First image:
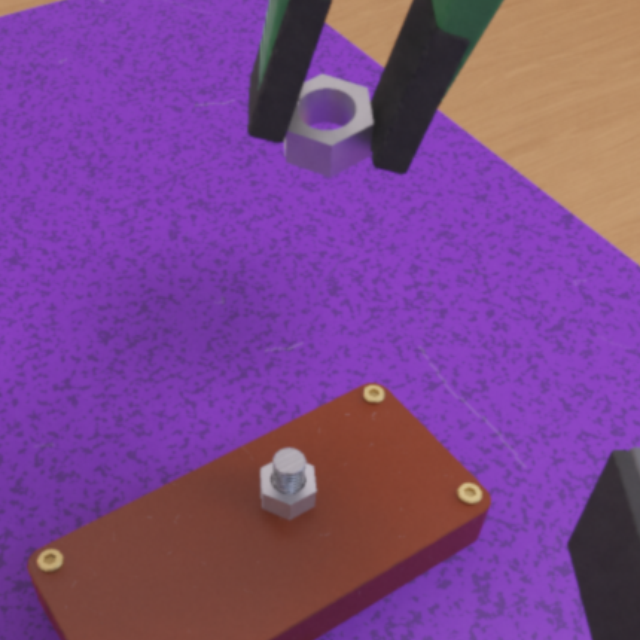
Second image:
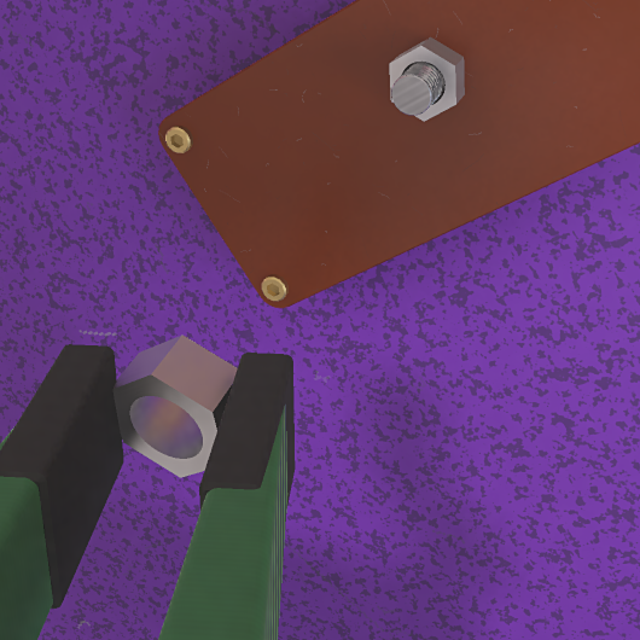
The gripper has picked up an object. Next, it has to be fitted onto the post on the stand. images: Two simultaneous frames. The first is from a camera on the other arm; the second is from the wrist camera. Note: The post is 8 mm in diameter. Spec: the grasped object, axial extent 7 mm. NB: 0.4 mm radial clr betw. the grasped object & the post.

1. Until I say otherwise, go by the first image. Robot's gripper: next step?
Tilt the object's back end 11° away from the viewer, pivoting on its leading end. Move the object 2.7 mm to the left and 6.1 mm away from the viewer. Then slide it straight on.
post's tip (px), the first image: x=289, y=460
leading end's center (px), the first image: x=325, y=143
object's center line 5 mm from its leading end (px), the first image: x=326, y=118
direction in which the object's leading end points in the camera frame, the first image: [0.04, 0.47, 0.88]
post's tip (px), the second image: x=410, y=95
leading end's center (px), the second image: x=197, y=385
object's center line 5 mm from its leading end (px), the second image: x=174, y=416
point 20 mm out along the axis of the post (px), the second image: x=376, y=130
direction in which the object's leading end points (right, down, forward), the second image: [0.36, -0.52, 0.78]
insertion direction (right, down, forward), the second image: [0.32, -0.36, 0.88]
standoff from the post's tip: 89.8 mm
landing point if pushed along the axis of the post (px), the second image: x=422, y=129
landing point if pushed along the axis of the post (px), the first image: x=299, y=482
